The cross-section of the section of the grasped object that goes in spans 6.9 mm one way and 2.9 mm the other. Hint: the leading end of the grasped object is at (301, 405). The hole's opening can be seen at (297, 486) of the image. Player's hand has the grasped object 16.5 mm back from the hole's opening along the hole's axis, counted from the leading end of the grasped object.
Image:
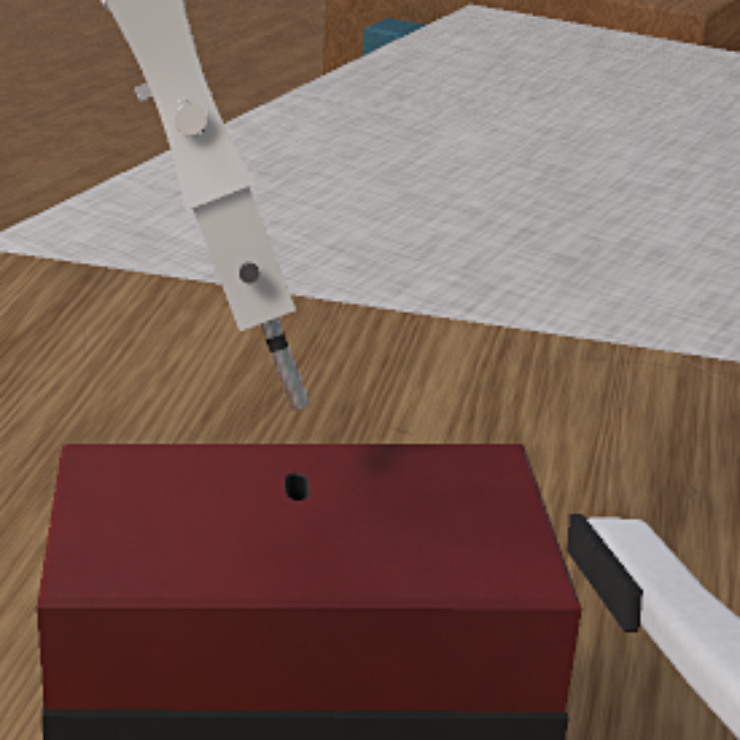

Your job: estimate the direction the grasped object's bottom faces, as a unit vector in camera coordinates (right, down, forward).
[0.36, 0.93, 0.08]

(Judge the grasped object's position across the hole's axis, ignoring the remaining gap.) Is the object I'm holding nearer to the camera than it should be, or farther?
It's nearer than it should be.

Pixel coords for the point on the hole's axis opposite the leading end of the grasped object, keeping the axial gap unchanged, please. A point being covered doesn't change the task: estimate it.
(300, 399)

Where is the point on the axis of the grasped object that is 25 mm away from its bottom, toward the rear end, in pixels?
(243, 255)

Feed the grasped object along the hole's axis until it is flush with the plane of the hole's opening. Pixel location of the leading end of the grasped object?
(298, 492)

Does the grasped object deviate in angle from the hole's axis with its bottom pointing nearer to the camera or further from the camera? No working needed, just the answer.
Nearer
